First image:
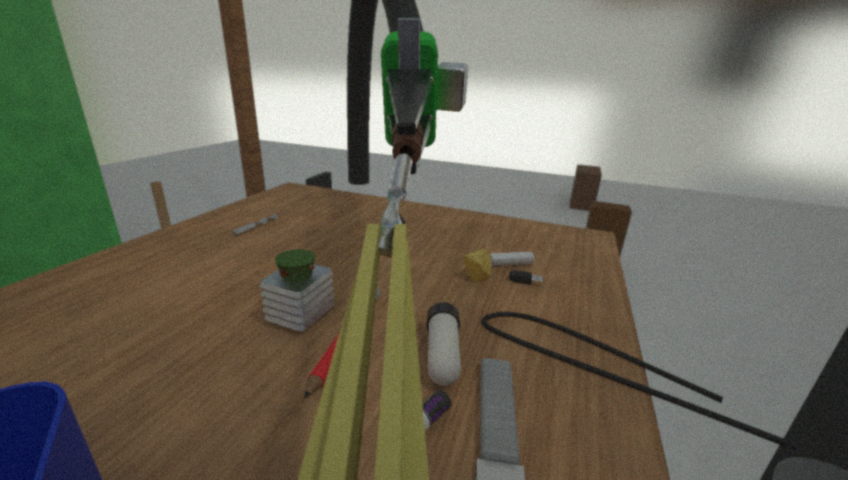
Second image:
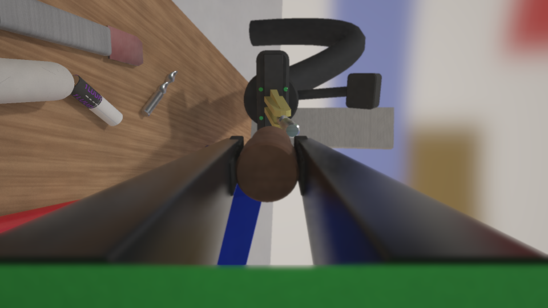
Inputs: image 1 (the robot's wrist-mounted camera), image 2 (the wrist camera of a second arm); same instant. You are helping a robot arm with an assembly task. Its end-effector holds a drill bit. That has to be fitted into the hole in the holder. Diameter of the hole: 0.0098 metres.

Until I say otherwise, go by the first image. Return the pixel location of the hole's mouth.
(406, 152)

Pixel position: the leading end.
(403, 160)

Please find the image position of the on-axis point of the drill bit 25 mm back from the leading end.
(399, 184)

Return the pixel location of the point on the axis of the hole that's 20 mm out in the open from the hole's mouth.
(405, 165)

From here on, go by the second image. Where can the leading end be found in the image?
(292, 130)

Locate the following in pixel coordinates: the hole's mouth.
(270, 146)

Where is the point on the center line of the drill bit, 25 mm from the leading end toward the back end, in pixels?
(287, 125)

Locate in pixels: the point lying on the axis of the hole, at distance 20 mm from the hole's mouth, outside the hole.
(272, 136)

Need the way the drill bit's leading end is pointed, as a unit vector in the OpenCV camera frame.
[0.06, 0.21, -0.98]

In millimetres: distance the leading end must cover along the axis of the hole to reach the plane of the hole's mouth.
39 mm

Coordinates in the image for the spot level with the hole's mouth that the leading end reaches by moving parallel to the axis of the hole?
(294, 147)

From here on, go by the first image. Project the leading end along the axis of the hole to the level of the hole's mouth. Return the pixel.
(405, 136)

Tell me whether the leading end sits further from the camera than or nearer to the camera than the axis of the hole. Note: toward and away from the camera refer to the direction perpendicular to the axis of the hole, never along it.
Nearer

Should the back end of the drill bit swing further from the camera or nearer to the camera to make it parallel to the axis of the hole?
Nearer

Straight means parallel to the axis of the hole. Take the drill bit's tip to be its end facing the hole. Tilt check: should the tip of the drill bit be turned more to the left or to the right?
left

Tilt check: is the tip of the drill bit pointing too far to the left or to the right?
right
